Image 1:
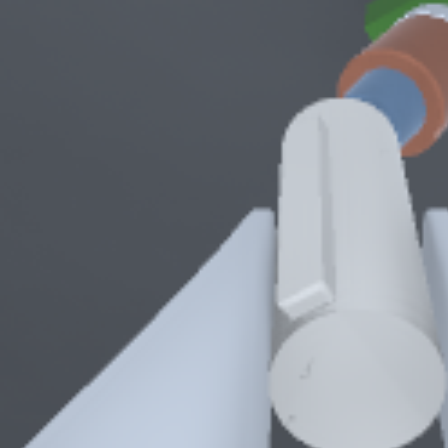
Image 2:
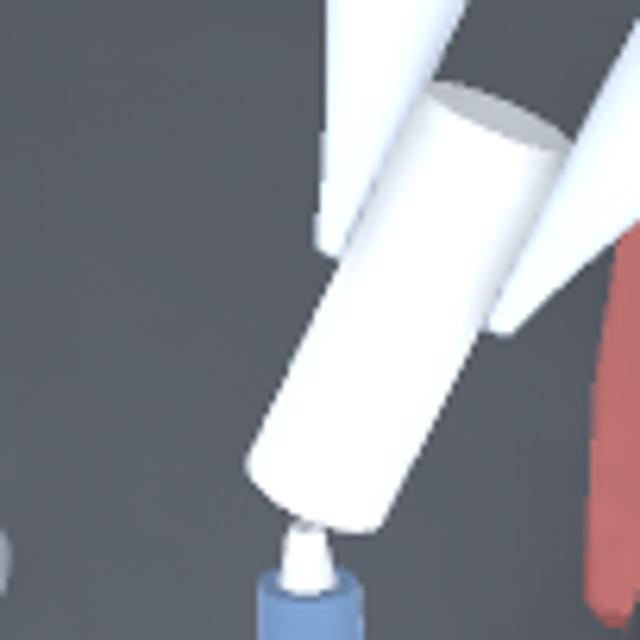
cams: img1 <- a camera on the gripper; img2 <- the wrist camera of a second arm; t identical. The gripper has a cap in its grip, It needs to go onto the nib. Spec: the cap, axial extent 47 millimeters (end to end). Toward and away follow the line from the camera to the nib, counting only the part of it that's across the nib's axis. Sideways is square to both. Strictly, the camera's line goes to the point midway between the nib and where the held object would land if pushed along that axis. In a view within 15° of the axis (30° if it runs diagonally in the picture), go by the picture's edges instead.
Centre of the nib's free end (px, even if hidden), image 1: (345, 148)
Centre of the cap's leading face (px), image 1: (340, 150)
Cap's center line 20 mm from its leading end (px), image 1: (345, 228)
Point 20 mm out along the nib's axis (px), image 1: (281, 213)
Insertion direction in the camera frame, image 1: [0.44, -0.28, 0.85]
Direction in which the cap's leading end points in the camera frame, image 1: [0.00, -0.32, 0.95]
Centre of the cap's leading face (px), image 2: (313, 491)
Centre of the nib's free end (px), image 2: (305, 526)
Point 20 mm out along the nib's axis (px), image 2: (298, 355)
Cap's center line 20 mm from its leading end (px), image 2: (388, 339)
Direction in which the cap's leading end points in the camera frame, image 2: [-0.32, 0.85, 0.42]
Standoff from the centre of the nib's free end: 4 mm
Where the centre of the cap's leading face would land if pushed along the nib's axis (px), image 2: (314, 522)
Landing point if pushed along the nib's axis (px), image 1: (350, 140)
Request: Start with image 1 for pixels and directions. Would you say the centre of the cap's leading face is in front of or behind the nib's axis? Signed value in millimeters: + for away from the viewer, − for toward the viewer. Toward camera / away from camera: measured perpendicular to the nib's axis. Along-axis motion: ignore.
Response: -2
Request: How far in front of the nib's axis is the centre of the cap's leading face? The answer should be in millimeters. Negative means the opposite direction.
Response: 2
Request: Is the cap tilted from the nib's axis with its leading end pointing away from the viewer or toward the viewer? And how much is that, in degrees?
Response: 17 deg away
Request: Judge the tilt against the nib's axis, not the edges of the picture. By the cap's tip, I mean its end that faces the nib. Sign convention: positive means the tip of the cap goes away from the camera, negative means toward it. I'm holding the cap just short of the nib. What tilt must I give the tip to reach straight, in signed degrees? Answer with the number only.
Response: -17
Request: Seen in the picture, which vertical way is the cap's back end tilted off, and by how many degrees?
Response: Down, 20°
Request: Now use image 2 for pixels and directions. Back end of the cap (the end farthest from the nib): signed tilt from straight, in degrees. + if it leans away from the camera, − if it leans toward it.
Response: -6°
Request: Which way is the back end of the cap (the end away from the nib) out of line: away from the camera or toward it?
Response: Toward it
